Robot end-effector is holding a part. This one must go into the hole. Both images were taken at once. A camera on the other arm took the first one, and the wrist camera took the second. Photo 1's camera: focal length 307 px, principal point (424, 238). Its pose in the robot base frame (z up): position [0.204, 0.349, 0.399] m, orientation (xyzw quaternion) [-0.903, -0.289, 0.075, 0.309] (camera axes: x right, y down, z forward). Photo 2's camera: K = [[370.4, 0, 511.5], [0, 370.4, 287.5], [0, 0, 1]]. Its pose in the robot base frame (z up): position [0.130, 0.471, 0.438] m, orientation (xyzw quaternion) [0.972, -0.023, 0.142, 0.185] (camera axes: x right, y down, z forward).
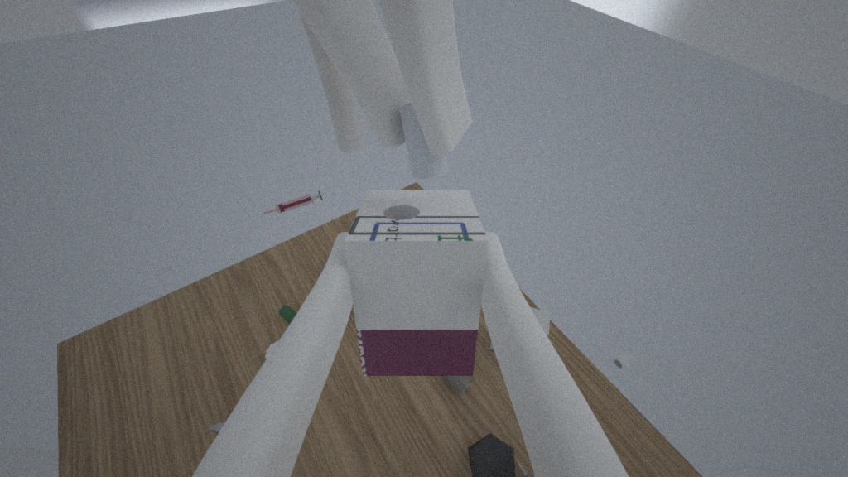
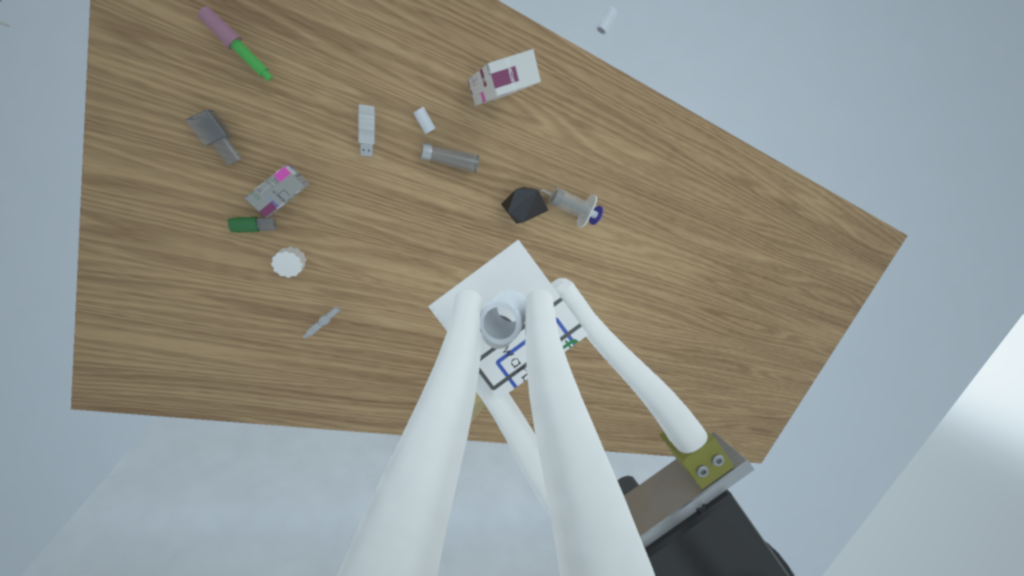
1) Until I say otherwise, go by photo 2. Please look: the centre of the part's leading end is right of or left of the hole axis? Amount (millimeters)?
right, 4.6 mm

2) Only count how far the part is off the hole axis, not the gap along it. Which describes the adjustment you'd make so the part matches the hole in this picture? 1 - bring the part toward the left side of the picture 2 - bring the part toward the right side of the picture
1

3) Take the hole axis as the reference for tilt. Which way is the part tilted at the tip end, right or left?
Right

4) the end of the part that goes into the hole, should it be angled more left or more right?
left

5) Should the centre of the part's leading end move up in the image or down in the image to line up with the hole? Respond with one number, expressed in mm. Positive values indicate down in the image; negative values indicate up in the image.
10.1

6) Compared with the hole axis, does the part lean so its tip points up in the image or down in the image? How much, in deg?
up, 5°
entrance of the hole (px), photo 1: (401, 212)
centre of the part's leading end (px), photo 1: (429, 173)
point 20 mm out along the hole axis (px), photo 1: (399, 153)
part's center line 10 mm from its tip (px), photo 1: (424, 143)
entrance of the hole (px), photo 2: (498, 331)
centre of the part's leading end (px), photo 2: (510, 308)
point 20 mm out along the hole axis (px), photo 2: (496, 342)
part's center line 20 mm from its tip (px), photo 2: (501, 321)
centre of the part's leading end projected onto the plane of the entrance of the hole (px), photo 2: (510, 304)
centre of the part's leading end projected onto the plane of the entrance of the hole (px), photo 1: (429, 206)
